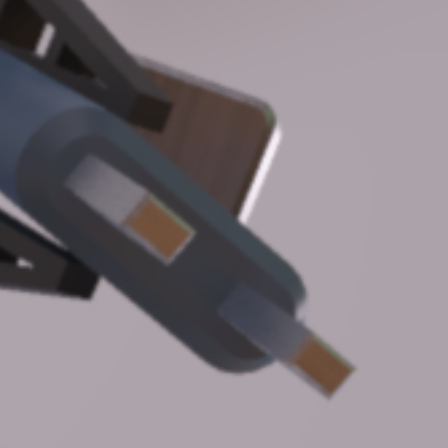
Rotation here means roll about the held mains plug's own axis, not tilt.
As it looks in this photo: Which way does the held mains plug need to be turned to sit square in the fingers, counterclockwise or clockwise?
Counterclockwise
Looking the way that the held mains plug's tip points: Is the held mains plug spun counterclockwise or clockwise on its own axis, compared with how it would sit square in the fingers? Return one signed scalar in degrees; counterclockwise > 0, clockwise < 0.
19
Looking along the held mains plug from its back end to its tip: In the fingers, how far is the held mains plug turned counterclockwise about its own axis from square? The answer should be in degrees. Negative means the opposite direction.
19
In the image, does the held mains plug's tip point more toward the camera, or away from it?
Toward
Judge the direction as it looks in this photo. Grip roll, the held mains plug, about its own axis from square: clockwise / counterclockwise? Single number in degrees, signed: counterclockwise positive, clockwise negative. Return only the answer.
-19
